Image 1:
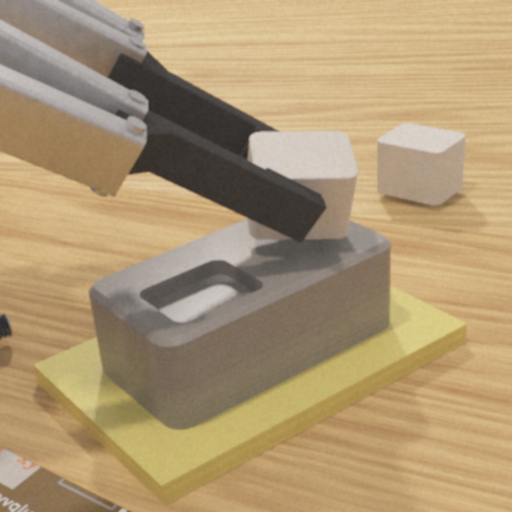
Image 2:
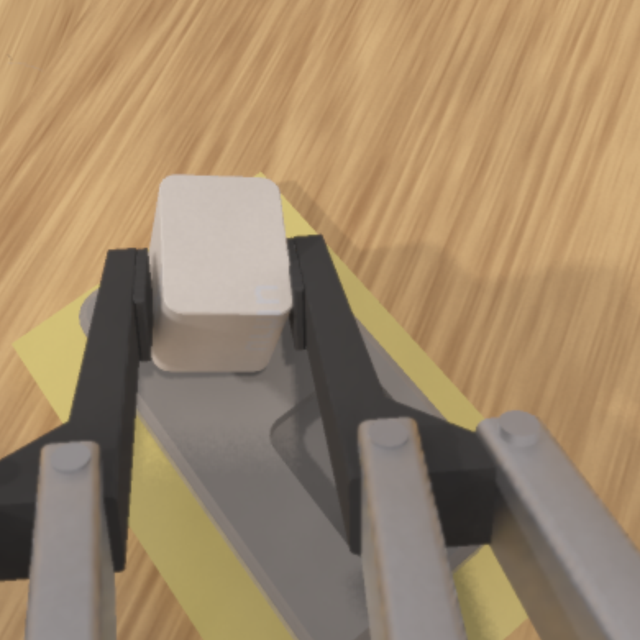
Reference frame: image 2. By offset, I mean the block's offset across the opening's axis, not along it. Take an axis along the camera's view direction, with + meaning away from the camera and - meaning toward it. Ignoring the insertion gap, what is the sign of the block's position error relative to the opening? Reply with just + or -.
+
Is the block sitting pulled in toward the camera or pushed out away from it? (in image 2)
Pushed out away from the camera, 27 mm.
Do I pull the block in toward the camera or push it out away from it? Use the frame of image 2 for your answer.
Pull it in toward the camera, 27 mm.
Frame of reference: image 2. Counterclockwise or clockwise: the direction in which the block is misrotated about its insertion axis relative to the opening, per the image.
clockwise
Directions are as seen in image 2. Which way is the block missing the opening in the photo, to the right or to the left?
It's missing it to the left.
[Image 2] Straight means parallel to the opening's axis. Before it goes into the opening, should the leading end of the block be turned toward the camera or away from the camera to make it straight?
away
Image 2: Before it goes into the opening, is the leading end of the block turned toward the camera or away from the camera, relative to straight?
toward
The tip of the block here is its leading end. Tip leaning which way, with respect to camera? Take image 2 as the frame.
Toward the camera.
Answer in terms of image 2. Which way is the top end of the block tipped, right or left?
It's tipped right.
